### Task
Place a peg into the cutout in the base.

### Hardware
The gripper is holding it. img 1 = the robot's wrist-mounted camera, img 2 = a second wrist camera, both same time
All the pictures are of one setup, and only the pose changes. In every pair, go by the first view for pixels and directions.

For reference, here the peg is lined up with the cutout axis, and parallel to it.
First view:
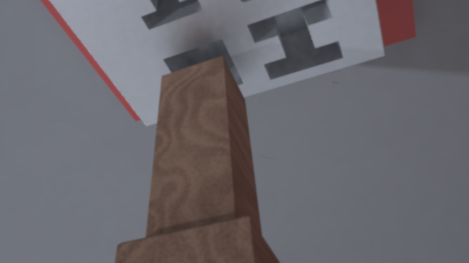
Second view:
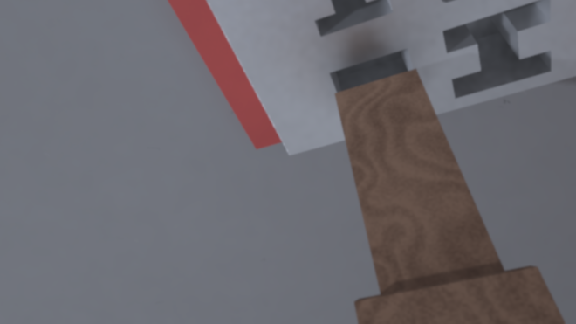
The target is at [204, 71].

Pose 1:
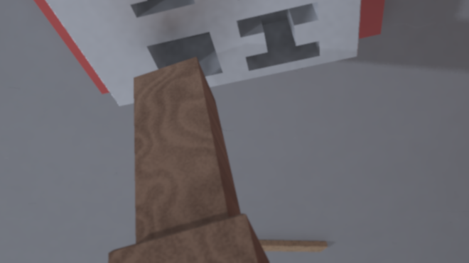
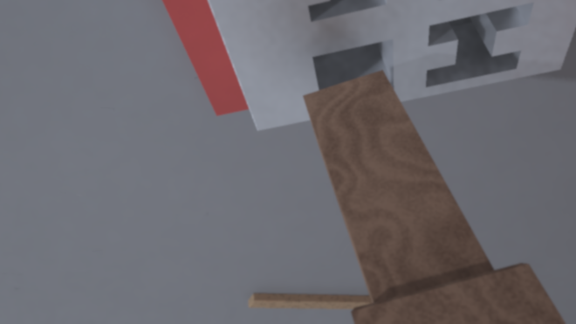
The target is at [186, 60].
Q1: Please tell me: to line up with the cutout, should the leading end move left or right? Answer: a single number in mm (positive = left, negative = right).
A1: -5.1

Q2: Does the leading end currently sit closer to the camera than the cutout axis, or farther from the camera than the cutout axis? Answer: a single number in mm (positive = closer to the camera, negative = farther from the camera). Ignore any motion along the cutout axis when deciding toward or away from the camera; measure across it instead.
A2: -2.2
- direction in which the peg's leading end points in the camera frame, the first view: [-0.13, -0.65, 0.75]

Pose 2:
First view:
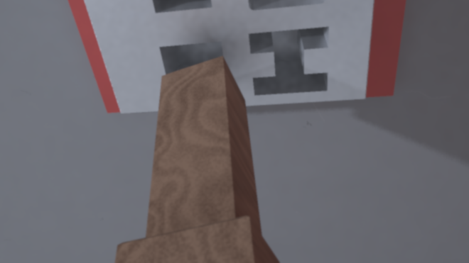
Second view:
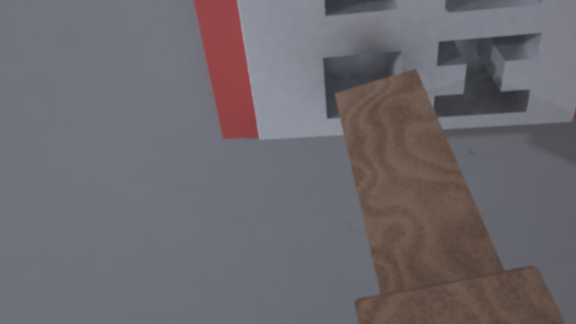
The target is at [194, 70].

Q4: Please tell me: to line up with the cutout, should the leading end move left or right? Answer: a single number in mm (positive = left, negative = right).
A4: +5.5
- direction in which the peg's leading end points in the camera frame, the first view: [0.00, -0.66, 0.75]

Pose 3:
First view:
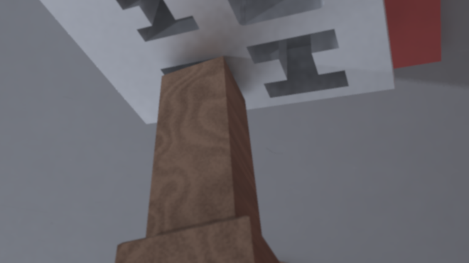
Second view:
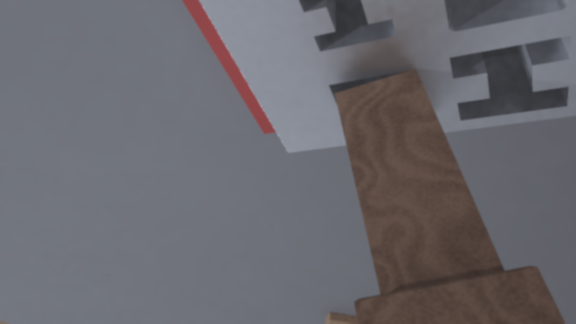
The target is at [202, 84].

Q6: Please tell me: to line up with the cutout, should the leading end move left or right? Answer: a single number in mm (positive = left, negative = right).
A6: +1.3

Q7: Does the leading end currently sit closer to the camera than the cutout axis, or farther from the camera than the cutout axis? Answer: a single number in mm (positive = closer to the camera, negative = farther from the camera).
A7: +1.7
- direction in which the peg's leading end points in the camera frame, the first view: [0.00, -0.66, 0.75]

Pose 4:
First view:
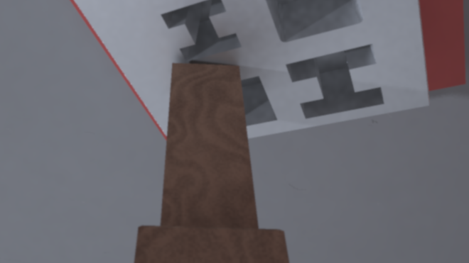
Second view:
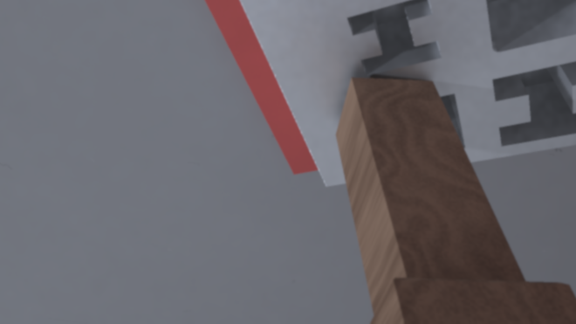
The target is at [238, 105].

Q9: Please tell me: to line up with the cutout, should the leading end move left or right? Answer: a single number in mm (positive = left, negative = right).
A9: -15.8

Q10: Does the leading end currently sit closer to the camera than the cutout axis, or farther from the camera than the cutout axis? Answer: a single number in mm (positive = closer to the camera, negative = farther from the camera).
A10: +9.5
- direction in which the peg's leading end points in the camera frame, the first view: [0.00, -0.66, 0.75]

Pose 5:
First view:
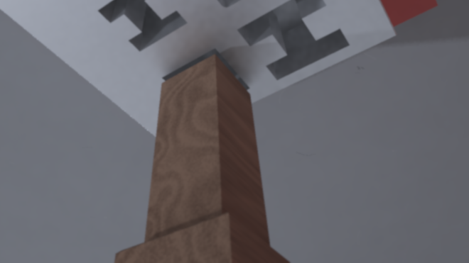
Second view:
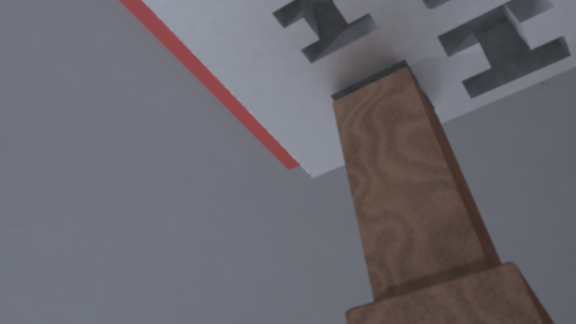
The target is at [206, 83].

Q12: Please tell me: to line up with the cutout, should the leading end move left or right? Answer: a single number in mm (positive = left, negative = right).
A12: -0.1

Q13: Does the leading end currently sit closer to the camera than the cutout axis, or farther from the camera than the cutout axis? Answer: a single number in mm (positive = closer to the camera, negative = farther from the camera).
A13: -0.1
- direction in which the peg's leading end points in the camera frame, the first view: [0.01, -0.65, 0.76]
